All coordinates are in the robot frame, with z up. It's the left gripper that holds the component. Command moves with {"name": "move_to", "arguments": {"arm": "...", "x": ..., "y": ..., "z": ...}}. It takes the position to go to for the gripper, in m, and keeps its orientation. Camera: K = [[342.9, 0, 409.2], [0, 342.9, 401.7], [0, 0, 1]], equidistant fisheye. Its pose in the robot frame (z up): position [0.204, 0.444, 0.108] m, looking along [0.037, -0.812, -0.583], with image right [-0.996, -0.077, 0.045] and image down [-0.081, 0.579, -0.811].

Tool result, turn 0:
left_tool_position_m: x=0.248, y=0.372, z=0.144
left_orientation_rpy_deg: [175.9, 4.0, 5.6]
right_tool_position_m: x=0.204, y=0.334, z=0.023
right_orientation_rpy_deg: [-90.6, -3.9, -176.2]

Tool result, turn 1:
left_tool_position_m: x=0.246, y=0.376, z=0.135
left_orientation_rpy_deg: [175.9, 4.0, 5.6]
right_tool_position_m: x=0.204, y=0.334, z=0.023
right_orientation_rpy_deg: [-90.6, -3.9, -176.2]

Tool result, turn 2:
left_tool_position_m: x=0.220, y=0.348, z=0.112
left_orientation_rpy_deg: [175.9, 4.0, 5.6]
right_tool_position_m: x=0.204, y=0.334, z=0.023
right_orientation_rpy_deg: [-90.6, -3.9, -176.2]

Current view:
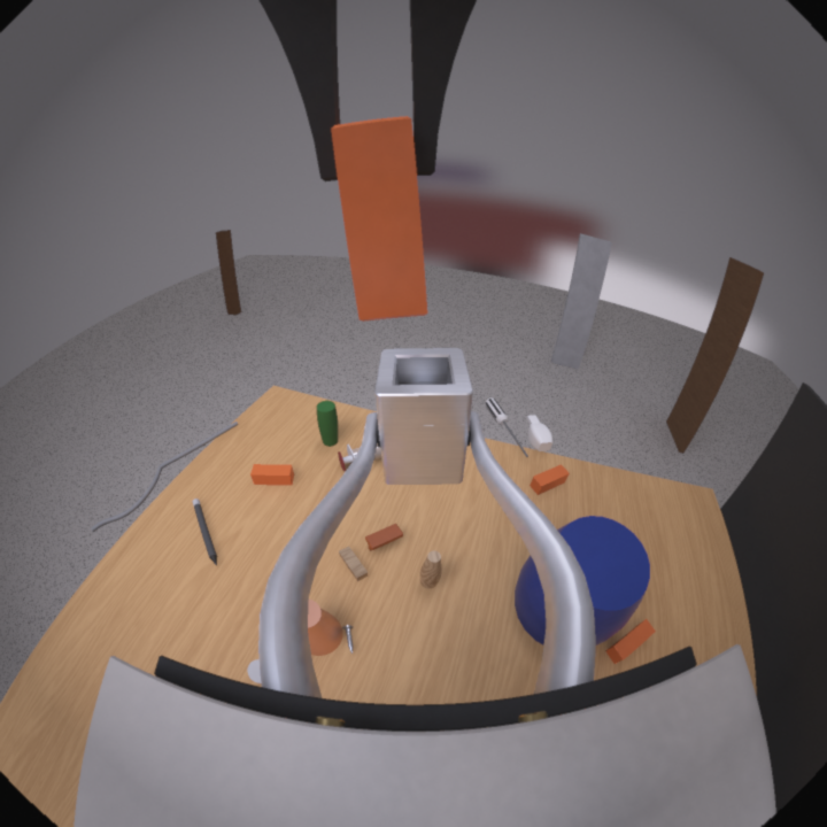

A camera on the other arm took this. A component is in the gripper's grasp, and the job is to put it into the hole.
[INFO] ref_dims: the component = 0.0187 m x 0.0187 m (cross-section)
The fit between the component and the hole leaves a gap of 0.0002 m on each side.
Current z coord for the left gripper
0.112
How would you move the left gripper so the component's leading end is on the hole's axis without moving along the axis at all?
{"name": "move_to", "arguments": {"arm": "left", "x": 0.212, "y": 0.340, "z": 0.113}}
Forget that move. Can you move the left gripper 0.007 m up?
{"name": "move_to", "arguments": {"arm": "left", "x": 0.220, "y": 0.348, "z": 0.119}}
